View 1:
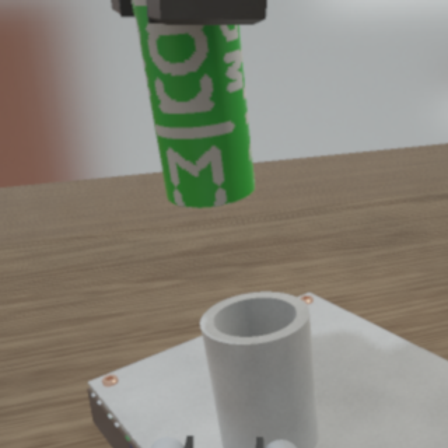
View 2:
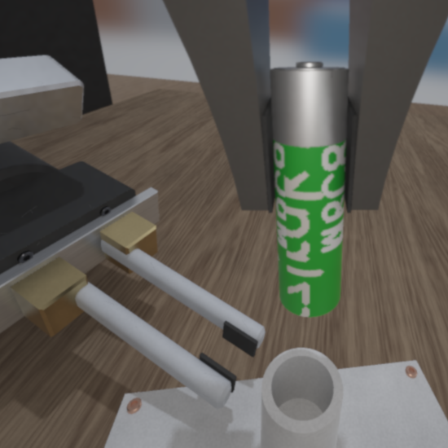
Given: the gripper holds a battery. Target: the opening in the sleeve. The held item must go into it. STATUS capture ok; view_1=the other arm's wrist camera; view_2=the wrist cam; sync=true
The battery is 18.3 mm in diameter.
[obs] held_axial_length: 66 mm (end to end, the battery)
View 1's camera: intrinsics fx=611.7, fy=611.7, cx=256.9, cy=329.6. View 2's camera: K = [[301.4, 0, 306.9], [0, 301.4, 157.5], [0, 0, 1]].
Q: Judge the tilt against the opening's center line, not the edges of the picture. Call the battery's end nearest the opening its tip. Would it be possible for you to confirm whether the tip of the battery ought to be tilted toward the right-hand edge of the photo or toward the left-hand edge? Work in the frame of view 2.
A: It ought to be tilted toward the left-hand edge.
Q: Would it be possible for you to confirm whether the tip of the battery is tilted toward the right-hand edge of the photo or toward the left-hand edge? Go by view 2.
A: It is tilted toward the right-hand edge.
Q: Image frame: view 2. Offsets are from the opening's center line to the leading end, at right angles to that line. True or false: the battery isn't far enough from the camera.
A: False
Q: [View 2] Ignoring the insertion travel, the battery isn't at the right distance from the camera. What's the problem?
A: It's too far from the camera.
